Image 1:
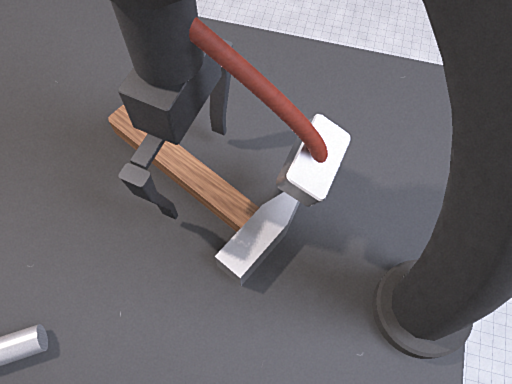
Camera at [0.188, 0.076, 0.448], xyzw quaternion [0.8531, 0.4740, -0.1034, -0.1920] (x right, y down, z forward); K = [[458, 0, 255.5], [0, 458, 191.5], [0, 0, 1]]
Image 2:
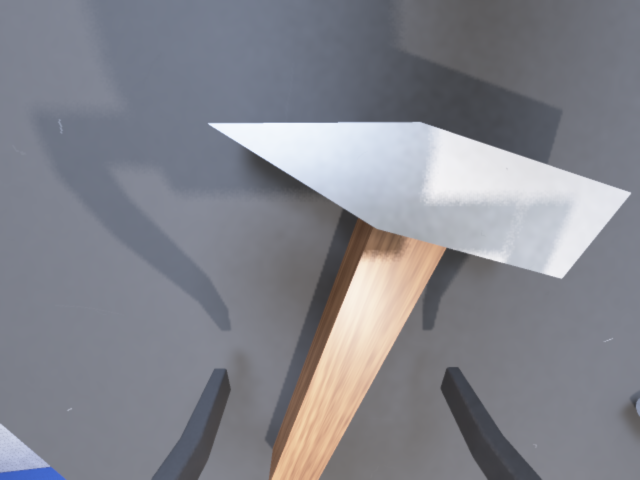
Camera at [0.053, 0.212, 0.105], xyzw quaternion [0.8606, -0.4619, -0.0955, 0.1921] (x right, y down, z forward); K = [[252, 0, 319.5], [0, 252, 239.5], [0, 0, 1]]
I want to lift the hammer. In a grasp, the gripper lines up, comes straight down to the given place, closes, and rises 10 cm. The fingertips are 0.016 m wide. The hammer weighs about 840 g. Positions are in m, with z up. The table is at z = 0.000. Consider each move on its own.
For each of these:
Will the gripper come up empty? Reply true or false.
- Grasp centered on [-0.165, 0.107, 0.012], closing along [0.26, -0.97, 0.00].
true
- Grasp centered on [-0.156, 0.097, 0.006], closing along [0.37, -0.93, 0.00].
true
